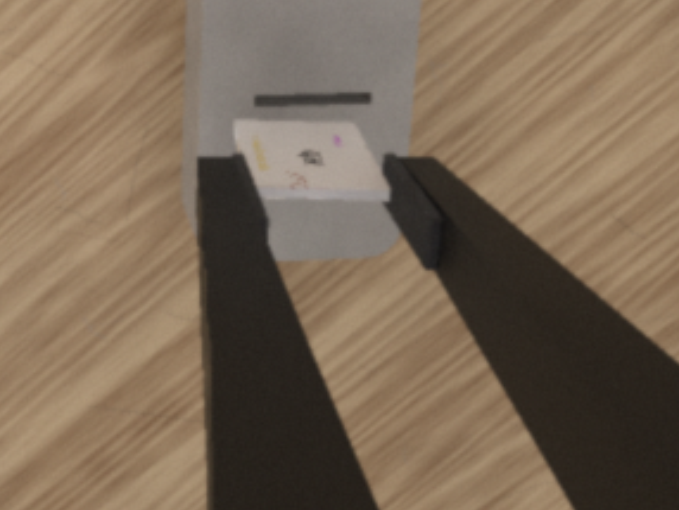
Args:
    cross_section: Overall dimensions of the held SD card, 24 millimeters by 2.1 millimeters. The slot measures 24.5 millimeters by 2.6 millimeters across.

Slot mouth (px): (313, 99)
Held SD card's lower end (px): (293, 125)
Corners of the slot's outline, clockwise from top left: (254, 95), (371, 92), (370, 103), (254, 107)
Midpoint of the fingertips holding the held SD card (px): (312, 176)
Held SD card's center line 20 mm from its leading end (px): (308, 165)
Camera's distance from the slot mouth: 21.3 cm
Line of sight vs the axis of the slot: 27.4°
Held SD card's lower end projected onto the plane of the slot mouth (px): (288, 119)
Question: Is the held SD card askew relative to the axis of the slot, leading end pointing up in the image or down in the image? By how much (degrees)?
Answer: Down, 1.8°
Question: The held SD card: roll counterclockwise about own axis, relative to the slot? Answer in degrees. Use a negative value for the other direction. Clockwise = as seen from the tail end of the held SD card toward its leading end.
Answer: 0.0
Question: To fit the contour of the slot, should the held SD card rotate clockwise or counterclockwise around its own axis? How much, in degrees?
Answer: 0.0°
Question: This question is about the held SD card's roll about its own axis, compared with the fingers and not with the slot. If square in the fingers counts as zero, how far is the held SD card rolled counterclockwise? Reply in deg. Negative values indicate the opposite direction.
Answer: 0.0
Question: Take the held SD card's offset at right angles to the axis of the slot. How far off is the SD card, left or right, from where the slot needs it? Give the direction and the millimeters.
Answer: 4.9 mm left
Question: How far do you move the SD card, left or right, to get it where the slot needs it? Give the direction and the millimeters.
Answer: 4.9 mm right
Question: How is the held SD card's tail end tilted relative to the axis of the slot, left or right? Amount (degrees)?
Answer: Left, 8.4°
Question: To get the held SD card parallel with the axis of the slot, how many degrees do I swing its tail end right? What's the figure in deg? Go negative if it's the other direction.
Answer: 8.4
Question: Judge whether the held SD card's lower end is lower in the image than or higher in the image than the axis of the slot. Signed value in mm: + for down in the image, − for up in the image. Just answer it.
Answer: 4.1
